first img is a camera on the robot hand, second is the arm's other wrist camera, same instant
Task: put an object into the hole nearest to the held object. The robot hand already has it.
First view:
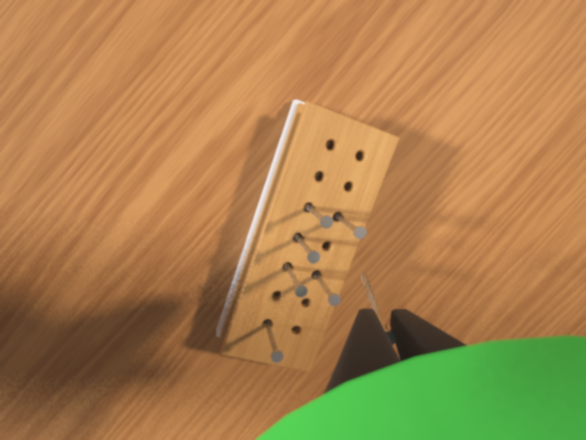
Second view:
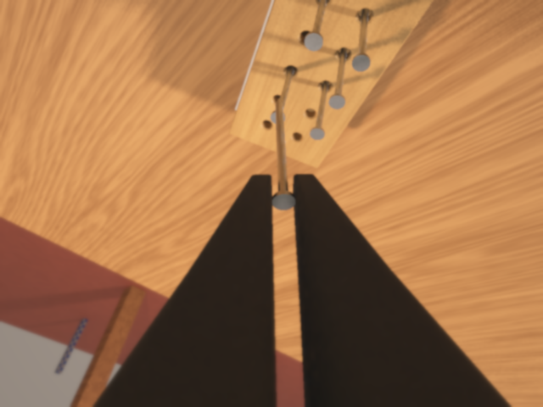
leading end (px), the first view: (362, 271)
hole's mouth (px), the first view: (327, 246)
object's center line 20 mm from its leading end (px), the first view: (373, 301)
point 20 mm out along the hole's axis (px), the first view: (342, 262)
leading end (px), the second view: (278, 99)
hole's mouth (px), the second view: (305, 37)
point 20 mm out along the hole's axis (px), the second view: (296, 73)
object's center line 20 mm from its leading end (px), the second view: (281, 144)
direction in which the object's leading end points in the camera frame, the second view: [-0.01, -0.72, 0.69]
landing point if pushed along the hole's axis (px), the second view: (296, 38)
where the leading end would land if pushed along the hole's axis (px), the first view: (334, 245)
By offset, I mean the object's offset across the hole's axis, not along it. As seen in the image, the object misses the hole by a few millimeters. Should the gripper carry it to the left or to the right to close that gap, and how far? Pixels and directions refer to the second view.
To the right, 2.9 mm
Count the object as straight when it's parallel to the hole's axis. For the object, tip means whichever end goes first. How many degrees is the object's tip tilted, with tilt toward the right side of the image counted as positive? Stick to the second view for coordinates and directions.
-10.0°
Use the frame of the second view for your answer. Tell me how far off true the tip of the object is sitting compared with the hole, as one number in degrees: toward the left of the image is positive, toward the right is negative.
10.0°
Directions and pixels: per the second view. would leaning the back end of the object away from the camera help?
yes
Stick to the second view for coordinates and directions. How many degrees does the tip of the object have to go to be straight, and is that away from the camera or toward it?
8.1°, toward the camera
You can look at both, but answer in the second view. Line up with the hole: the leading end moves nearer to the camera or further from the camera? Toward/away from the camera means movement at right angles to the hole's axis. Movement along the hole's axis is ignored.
nearer
